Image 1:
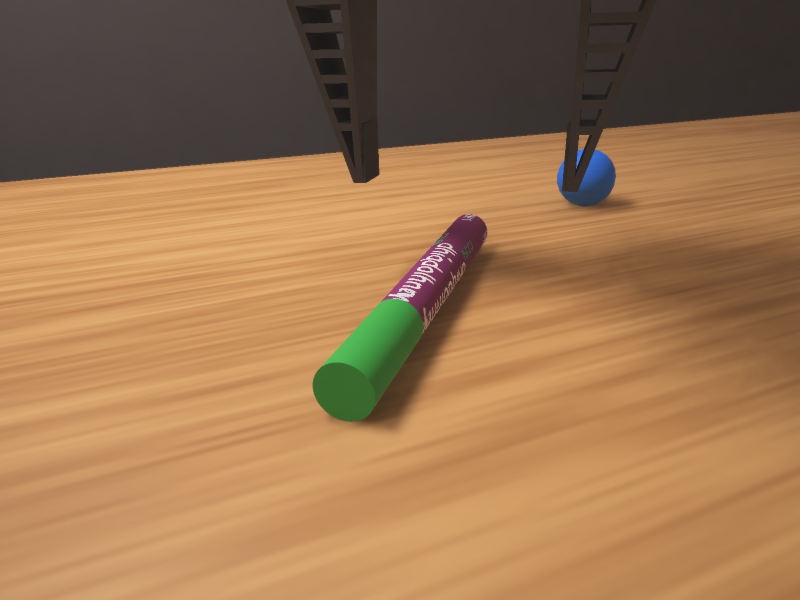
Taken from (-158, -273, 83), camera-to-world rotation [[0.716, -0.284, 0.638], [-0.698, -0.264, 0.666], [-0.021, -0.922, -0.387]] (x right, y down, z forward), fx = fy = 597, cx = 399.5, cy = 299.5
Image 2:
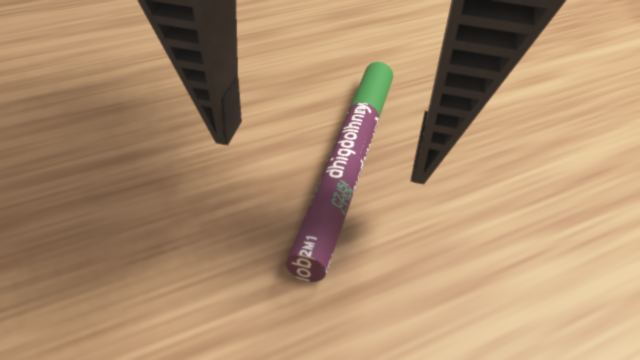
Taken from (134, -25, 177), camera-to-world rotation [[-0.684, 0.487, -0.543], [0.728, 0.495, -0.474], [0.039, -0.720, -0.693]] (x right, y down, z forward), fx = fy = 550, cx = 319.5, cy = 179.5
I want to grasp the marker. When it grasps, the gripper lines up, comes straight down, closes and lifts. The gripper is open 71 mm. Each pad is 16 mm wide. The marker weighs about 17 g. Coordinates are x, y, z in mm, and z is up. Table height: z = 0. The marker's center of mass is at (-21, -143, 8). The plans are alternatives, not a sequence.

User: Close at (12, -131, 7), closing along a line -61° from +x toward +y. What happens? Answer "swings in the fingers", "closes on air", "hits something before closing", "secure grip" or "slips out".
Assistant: secure grip

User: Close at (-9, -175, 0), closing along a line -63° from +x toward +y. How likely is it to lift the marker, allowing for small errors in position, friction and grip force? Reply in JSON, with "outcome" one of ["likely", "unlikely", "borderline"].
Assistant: {"outcome": "unlikely"}

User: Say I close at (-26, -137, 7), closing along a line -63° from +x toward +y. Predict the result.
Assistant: It's held firmly, and lifts cleanly.

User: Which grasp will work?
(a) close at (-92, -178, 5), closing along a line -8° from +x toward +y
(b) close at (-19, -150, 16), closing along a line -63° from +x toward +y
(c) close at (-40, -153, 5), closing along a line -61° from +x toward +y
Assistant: (c)

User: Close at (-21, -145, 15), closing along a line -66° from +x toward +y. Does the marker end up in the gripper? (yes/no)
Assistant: no

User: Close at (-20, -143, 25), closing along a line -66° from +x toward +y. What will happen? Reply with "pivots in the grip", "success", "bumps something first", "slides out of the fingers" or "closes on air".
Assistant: closes on air

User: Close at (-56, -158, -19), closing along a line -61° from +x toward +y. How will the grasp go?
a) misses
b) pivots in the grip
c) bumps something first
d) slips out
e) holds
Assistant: c

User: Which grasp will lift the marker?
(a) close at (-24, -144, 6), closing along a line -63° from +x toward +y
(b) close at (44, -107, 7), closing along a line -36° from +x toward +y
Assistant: (a)
